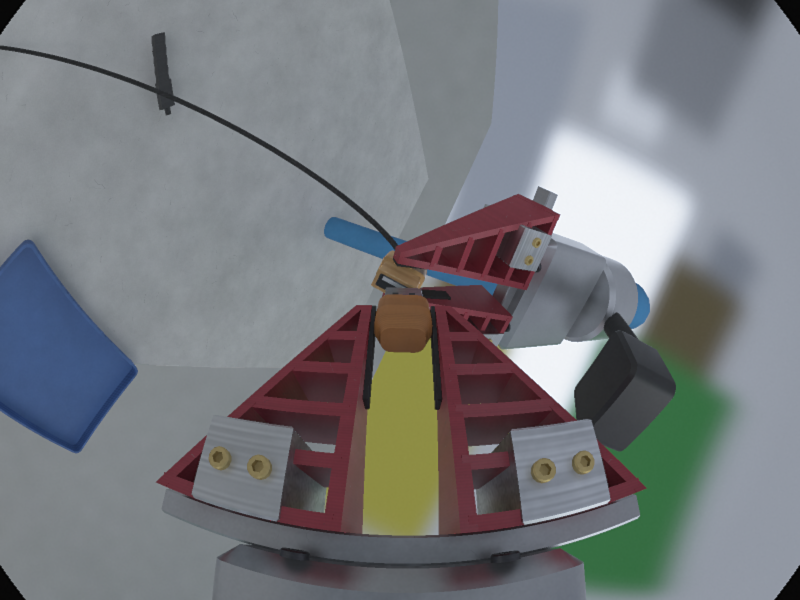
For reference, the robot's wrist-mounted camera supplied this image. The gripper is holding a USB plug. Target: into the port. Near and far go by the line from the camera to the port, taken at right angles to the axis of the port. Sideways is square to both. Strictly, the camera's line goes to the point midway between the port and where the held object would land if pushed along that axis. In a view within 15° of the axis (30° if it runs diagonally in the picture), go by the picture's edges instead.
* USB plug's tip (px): (403, 293)
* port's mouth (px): (393, 287)
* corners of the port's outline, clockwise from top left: (380, 272), (412, 290), (406, 301), (374, 284)
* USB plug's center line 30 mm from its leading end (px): (403, 338)
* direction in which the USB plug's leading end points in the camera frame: [0.01, -0.39, 0.92]
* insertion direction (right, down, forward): [0.17, -0.35, 0.92]
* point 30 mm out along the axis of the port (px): (371, 324)
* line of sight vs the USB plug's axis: 22°
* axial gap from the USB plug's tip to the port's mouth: 1.0 mm
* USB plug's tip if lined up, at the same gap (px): (393, 288)
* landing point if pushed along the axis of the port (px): (404, 292)
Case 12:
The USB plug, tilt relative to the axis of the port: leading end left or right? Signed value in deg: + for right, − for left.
-9
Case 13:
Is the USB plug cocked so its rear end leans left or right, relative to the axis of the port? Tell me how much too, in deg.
right, 9°
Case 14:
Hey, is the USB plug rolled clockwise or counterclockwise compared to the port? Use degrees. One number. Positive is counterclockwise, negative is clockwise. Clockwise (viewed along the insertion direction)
+25
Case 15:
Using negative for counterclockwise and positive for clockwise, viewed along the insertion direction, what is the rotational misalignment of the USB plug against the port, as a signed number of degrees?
-25°
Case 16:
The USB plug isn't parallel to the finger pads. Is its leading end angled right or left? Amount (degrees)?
0°
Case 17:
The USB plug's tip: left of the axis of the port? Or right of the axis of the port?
right
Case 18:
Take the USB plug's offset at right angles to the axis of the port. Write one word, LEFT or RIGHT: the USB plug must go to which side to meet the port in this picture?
LEFT
